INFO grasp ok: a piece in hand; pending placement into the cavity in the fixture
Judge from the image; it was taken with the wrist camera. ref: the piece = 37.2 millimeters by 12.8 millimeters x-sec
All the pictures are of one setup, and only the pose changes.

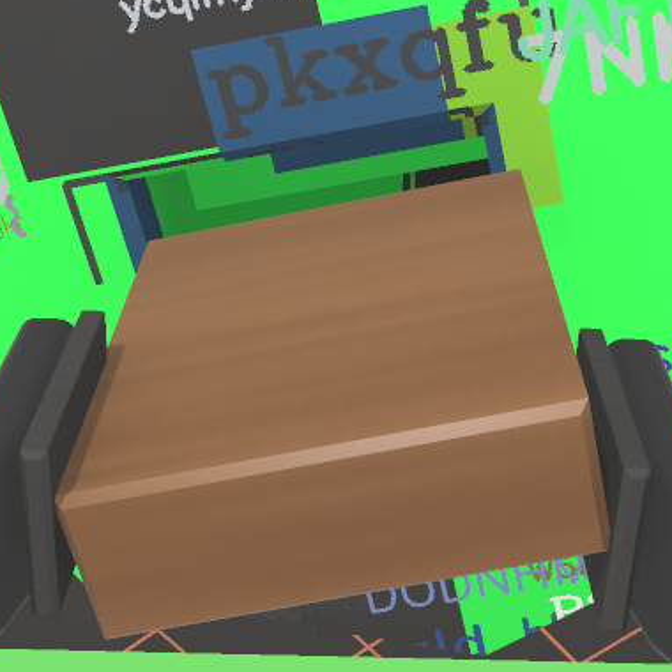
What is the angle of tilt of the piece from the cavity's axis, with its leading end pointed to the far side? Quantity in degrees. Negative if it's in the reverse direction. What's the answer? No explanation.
1
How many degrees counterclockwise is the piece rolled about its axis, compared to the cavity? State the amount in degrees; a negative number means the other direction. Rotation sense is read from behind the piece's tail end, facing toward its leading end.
0
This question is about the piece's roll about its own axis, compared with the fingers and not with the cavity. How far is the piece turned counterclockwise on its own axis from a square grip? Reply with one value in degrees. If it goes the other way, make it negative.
14

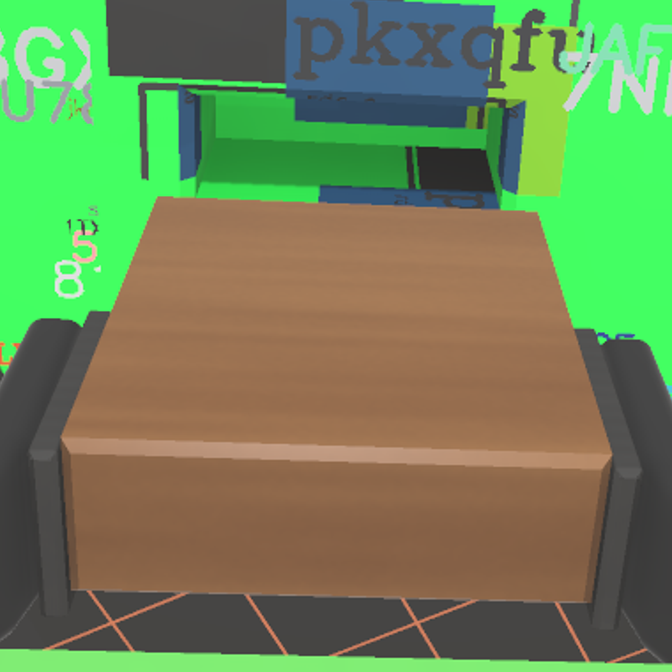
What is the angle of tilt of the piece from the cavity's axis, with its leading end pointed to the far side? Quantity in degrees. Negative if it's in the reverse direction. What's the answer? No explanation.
0
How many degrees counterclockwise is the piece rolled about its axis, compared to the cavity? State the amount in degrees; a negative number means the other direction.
0
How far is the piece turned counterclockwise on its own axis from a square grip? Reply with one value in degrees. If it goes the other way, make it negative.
0

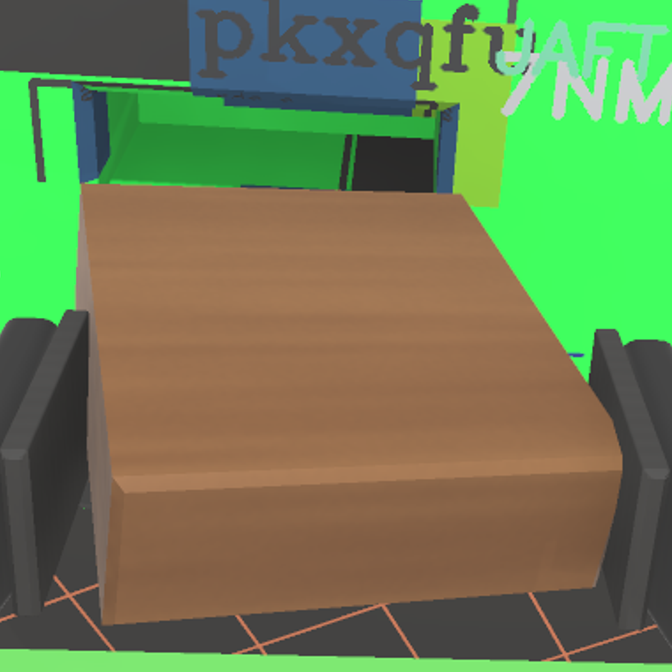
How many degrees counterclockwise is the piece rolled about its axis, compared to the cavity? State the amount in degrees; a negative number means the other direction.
-6
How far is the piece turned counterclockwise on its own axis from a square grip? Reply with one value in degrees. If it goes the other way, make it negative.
-6

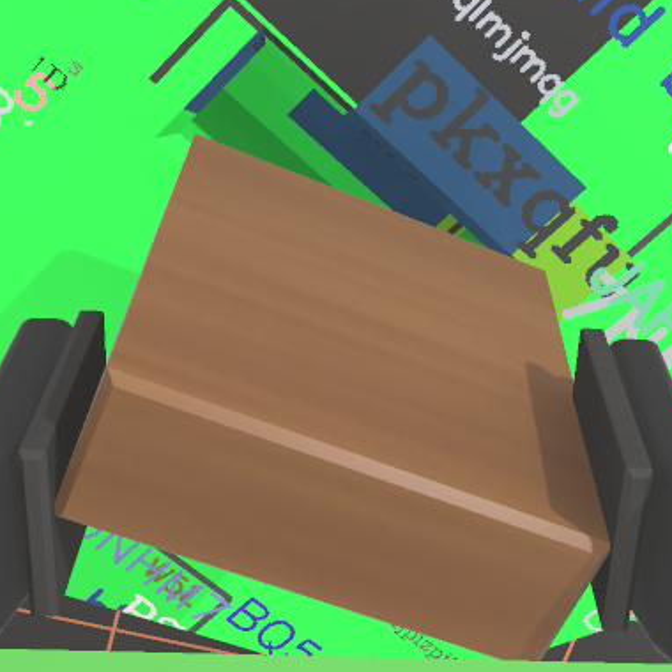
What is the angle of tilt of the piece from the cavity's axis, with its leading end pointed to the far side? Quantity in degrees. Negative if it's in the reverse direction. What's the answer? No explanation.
-1
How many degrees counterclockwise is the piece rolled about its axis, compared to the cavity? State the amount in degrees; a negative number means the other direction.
21
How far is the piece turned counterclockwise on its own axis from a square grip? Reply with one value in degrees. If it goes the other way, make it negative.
-21
